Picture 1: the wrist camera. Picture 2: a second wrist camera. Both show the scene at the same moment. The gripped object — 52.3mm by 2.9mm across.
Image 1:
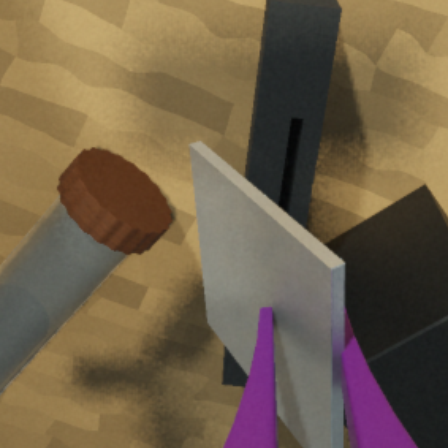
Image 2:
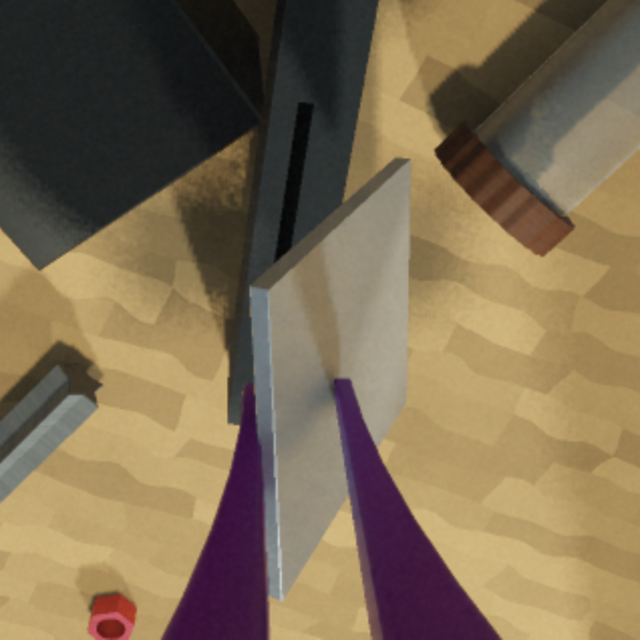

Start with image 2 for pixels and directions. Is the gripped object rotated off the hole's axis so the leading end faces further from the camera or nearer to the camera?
further
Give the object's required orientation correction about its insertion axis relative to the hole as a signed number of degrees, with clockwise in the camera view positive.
10°
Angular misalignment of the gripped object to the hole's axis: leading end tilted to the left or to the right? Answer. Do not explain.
right
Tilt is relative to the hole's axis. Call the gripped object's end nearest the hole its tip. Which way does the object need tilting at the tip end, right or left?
Left
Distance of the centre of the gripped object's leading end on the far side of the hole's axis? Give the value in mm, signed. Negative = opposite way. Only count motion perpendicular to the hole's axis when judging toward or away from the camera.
8.5
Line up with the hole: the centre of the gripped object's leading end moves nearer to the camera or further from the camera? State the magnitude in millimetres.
nearer, 8.5 mm
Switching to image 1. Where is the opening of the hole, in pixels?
(284, 205)
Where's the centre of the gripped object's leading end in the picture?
(203, 237)
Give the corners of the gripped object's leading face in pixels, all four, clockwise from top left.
(188, 143), (200, 140), (217, 318), (207, 322)
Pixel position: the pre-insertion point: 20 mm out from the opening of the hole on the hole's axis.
(287, 242)
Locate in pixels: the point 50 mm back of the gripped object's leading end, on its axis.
(317, 361)
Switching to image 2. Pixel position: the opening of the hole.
(288, 217)
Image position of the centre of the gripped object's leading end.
(401, 284)
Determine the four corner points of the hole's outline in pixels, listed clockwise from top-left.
(298, 101), (314, 103), (279, 321), (265, 319)
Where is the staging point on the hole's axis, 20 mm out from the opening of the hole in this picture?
(293, 261)
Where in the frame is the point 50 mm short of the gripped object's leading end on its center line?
(287, 427)
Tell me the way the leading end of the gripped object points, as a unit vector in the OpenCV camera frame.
[0.48, -0.31, 0.82]
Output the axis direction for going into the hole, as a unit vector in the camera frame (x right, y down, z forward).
[-0.01, -0.38, 0.92]
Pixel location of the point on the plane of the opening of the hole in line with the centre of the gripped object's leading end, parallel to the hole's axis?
(383, 231)
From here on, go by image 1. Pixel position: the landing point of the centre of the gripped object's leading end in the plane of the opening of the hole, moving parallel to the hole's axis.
(209, 194)
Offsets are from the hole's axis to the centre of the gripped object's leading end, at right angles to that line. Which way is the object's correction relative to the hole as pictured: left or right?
Right
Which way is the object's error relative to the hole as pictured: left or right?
Left
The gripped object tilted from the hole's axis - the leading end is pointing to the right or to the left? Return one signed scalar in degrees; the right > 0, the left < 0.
-29
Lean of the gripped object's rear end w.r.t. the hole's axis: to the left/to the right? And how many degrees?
right, 29°
